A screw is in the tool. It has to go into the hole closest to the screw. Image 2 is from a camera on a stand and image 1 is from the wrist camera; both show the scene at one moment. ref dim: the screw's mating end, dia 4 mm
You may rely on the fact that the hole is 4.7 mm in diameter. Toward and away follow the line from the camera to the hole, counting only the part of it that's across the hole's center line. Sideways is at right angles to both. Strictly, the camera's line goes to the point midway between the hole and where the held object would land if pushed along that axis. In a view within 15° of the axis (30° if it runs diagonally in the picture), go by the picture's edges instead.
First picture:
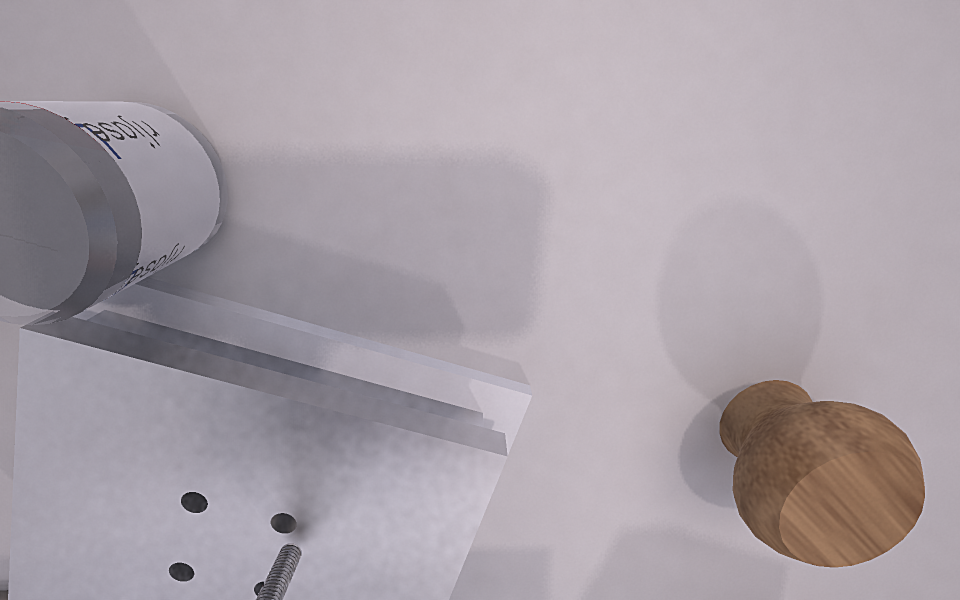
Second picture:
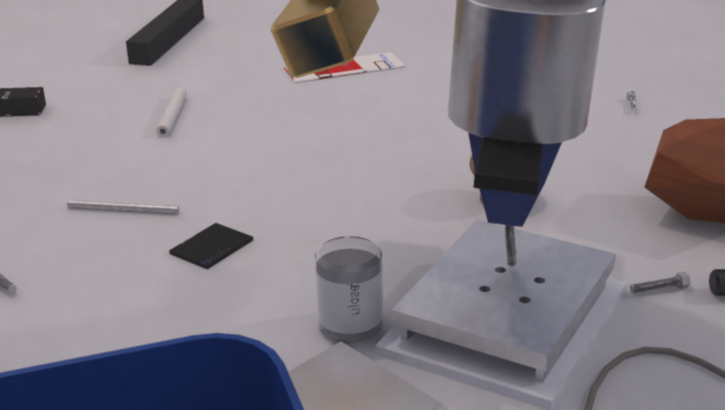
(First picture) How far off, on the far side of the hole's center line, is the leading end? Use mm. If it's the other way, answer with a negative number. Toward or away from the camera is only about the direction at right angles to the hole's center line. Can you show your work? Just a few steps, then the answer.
The first picture: leading end at [291, 551], hole at [283, 523]
The second picture: leading end at [512, 264], hole at [500, 269]
Let g be the gap along the axis, d the offset away from the first picture's camera, and s the offset to the right in the first picture
s ≈ 3.3 mm
In the first picture it looks 4.0 mm out along the axis: 0.71 g + 0.7 d - 0.01 s = 4.0
In the second picture it looks 2.5 mm out along the axis: 0.85 g - 0.24 d + 0.47 s = 2.5
Solving: g = 2.1 mm, d = 3.6 mm
Answer: 3.6
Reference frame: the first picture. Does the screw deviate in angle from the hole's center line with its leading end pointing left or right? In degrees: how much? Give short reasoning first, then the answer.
Leading end at [291, 551]
10 mm back along its center line: [271, 594]
If it were straight, that would be at [272, 599]
The difference has a component of 3.0 px left
At about 6.17 px/mm, that's 3.0 / 6.17 = 0.5 mm
Its back end leans asin(0.5 / 10) = 3° that way, so its leading end points right
Answer: right, 3 deg
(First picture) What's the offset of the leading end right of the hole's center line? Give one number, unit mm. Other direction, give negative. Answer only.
3.3
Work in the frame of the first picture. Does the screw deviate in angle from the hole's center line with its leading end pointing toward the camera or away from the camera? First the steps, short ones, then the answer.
If it were straight, the screw would be seen about 47° from end-on
It's seen about 42° from end-on
Its back end leans 47 - 42 = 5° toward the camera, so its leading end points away from the camera
Answer: away
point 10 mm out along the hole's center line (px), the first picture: [264, 567]
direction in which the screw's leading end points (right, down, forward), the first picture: [-0.02, -0.24, 0.97]
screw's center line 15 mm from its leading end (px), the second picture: [509, 232]
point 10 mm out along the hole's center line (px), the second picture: [501, 249]
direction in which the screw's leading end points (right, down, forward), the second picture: [0.13, 0.88, 0.46]
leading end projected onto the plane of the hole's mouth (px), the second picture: [511, 268]
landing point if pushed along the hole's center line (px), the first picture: [295, 542]
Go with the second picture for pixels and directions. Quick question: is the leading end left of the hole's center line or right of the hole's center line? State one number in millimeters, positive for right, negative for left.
4.6
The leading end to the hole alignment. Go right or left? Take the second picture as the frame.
left
